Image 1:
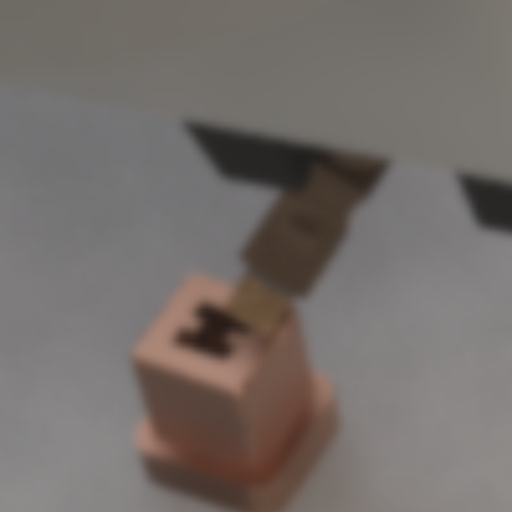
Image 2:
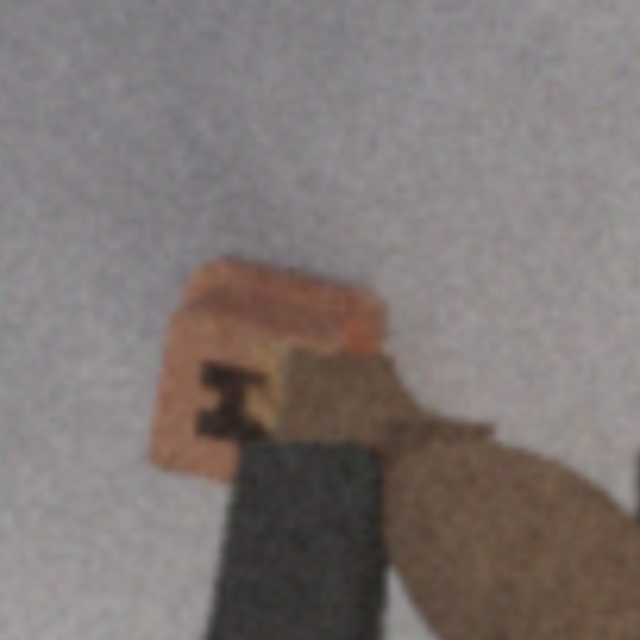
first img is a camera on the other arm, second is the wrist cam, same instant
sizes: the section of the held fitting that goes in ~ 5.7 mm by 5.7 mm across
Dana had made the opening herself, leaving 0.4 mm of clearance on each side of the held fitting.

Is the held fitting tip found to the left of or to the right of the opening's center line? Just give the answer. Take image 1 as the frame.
Right
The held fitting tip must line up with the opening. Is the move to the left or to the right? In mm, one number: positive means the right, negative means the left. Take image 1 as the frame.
-5.0
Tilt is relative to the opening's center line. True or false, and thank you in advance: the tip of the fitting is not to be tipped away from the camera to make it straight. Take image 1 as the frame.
True
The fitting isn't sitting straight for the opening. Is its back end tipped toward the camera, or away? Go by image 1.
Toward
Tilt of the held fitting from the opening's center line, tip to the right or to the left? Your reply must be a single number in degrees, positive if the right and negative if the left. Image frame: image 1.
-23
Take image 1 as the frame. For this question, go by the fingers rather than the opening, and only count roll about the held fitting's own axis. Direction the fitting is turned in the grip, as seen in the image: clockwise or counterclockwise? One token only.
clockwise
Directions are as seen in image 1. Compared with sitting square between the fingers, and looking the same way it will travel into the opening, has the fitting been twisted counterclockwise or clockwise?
clockwise
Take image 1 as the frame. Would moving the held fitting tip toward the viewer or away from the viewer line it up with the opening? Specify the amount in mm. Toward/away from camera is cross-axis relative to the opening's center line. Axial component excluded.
Toward, 0.7 mm
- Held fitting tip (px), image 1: (257,306)
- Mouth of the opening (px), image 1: (213,330)
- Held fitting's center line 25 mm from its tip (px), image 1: (330,181)
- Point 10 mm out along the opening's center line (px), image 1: (197,265)
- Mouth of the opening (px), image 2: (237,407)
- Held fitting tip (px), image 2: (283,376)
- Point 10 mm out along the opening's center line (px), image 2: (209,435)
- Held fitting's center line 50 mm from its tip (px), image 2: (536,580)
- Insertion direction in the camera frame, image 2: [0.07, -0.28, 0.96]
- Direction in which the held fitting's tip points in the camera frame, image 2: [-0.40, -0.32, 0.86]
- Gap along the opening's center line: 1.4 mm
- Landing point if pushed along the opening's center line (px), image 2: (286,372)
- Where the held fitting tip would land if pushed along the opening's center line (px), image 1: (259,315)
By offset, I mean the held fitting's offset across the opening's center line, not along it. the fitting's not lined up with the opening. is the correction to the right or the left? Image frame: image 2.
to the left
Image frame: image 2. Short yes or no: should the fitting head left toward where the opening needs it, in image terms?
Yes
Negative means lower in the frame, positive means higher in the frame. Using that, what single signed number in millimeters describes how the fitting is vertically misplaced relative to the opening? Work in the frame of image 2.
+3.0 mm
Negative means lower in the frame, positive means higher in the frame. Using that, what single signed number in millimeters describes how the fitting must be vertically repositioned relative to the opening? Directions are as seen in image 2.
-3.0 mm
